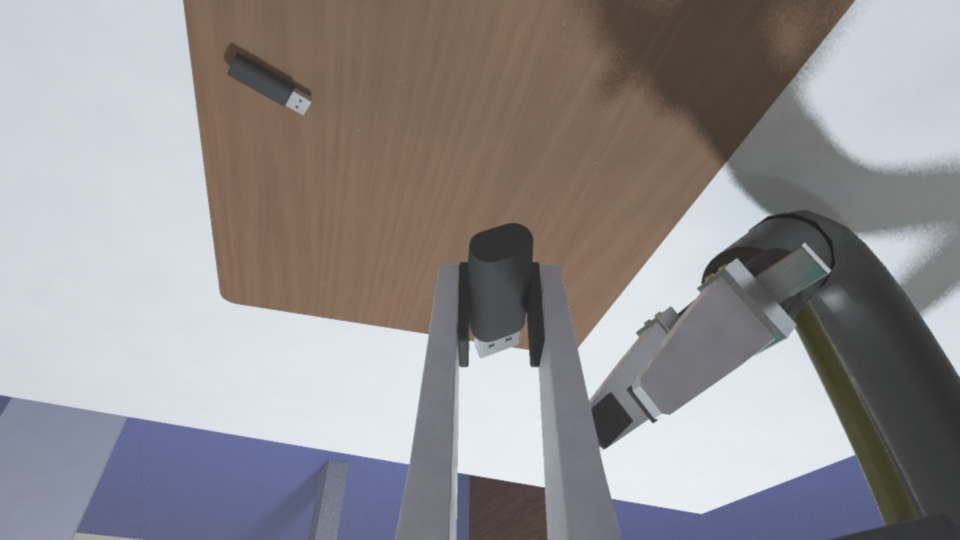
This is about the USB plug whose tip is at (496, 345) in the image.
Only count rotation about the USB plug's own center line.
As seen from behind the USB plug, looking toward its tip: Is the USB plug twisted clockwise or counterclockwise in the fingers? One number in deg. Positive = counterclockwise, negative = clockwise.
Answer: 22.6
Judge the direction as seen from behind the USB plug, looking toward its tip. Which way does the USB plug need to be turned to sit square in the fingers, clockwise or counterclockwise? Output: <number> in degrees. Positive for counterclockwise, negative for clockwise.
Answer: -22.6
